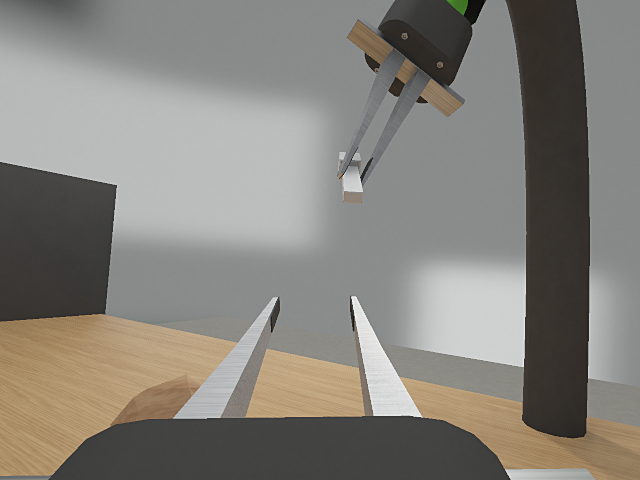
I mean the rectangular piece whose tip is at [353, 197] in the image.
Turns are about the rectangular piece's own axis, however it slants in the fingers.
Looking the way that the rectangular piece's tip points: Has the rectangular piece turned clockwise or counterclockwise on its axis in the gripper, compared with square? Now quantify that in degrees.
clockwise, 31°
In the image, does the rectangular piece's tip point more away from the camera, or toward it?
toward
